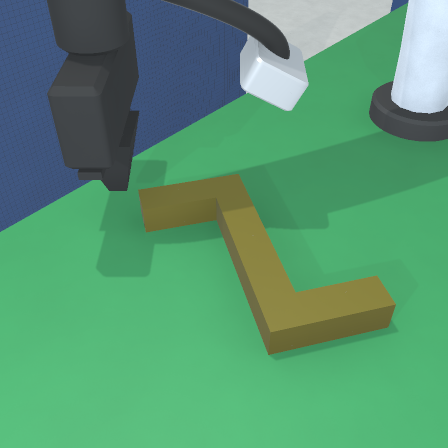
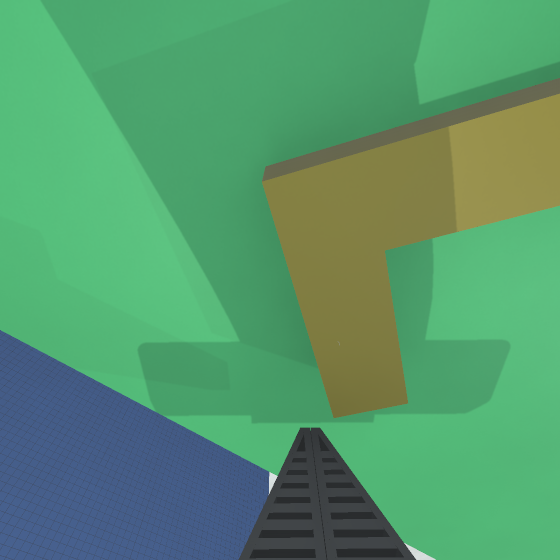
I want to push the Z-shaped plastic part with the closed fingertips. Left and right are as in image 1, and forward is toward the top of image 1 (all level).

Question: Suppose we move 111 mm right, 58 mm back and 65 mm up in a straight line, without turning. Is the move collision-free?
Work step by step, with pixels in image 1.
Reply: Path of the gripper's tip: [118, 188] to [269, 163]
Height above the table: 18 mm to 83 mm
Nothing is in the way.
Answer: Yes.
